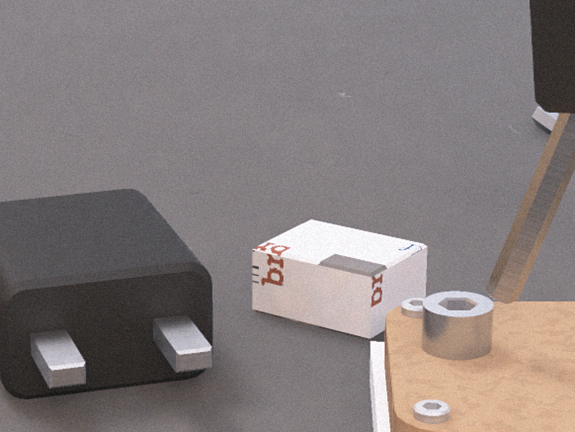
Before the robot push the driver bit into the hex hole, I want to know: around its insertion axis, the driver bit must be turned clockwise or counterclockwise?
Counterclockwise

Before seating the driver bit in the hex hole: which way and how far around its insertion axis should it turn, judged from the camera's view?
counterclockwise 9°

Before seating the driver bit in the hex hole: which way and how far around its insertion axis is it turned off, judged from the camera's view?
clockwise 9°

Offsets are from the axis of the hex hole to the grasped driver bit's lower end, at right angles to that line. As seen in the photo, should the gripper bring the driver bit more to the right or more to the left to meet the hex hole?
It should bring it more to the left.

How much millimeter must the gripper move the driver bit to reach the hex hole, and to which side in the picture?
6.7 mm to the left

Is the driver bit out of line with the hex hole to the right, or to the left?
right

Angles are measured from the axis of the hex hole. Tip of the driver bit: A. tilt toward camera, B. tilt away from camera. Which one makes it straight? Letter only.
A

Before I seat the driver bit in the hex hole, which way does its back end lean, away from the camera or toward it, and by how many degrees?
Toward the camera, by 6 degrees.

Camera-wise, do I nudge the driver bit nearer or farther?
farther

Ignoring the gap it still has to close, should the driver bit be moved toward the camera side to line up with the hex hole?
No

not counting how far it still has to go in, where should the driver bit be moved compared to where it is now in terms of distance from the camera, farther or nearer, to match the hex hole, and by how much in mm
farther, 1.0 mm

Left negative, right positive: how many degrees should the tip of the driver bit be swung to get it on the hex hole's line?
18°
